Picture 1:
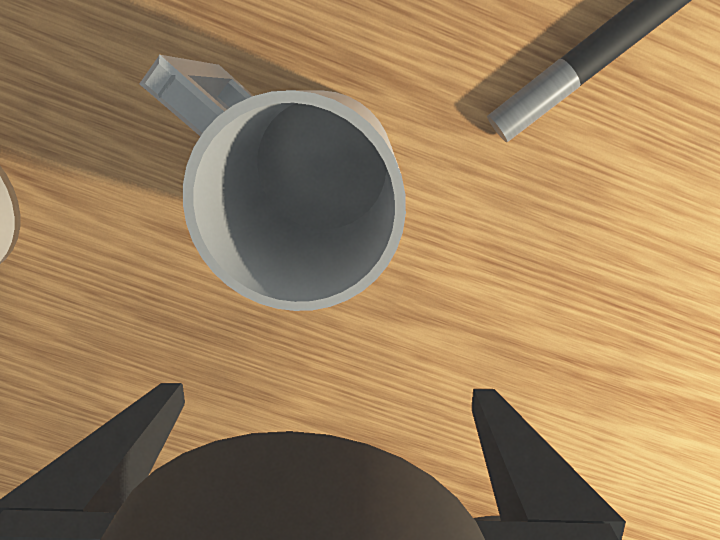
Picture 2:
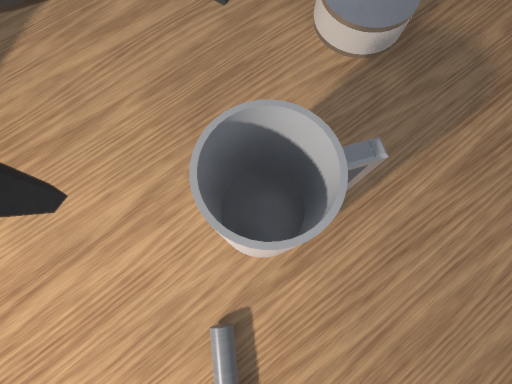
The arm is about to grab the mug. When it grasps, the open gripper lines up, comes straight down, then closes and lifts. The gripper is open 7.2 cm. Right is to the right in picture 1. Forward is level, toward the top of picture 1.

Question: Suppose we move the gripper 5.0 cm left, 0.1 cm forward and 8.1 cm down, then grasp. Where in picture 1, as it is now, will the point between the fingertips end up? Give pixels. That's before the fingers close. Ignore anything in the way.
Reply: (221, 276)

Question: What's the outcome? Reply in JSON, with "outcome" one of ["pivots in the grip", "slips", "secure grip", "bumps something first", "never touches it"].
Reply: {"outcome": "bumps something first"}

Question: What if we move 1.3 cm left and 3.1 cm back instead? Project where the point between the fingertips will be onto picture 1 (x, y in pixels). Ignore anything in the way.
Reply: (281, 493)

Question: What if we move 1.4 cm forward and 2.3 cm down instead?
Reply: (332, 307)

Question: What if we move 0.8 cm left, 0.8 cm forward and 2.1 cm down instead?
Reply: (303, 327)

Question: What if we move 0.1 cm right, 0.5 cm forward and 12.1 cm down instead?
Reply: (351, 239)

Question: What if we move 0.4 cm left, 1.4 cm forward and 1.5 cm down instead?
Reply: (314, 317)

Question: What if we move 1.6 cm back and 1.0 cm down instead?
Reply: (330, 424)

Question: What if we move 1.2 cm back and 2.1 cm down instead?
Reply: (334, 389)
